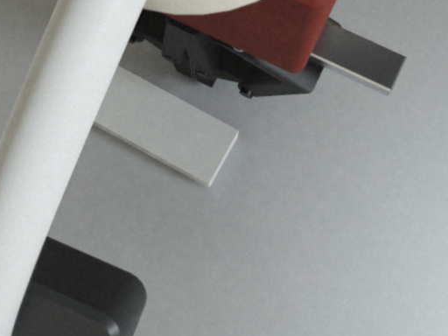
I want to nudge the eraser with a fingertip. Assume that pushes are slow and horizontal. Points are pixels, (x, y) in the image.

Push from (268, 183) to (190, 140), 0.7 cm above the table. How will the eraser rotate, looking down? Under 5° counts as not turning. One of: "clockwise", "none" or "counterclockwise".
none
